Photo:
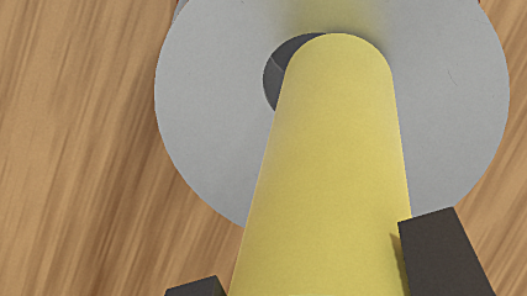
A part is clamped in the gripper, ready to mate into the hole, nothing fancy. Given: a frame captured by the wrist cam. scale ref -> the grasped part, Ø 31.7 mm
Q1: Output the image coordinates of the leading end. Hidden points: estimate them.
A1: x=338, y=83
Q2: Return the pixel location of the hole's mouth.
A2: x=317, y=82
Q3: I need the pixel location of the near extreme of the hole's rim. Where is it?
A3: x=313, y=32
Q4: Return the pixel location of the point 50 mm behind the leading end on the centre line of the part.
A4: x=333, y=157
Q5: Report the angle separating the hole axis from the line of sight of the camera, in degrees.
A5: 29.1 degrees
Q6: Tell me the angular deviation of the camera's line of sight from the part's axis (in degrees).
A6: 19.9 degrees
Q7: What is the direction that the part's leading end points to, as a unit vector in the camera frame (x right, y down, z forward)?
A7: [0.12, -0.17, 0.98]
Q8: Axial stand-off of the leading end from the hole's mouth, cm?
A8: 0.3 cm
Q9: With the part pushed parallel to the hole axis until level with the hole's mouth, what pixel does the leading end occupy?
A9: x=337, y=79
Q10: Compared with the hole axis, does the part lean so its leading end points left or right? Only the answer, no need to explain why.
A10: Right
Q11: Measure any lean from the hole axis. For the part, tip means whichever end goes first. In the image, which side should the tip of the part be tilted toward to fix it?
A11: Left
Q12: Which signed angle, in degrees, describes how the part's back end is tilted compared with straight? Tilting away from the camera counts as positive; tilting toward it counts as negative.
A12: -9.6°
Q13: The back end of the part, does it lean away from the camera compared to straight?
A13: No
